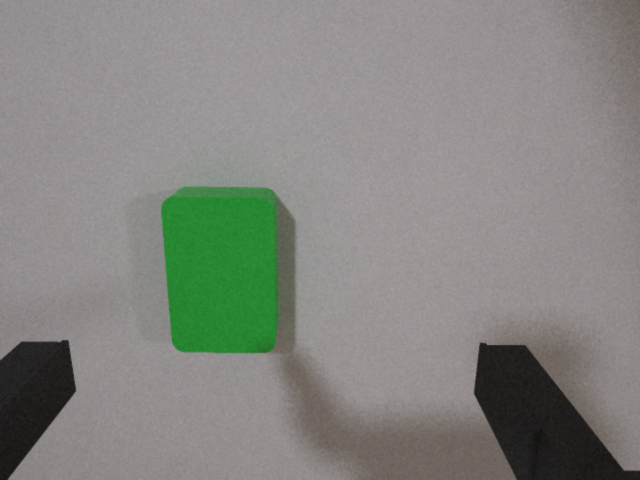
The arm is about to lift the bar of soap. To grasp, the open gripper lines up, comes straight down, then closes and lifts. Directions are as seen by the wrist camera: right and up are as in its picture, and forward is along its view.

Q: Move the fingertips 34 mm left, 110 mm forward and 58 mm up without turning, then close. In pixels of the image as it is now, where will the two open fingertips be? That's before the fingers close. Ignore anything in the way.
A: (115, 183) and (332, 185)

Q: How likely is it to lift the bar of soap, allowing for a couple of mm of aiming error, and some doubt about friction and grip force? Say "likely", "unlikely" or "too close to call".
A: too close to call

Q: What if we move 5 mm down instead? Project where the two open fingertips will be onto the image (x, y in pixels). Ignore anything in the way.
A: (73, 384) and (476, 387)
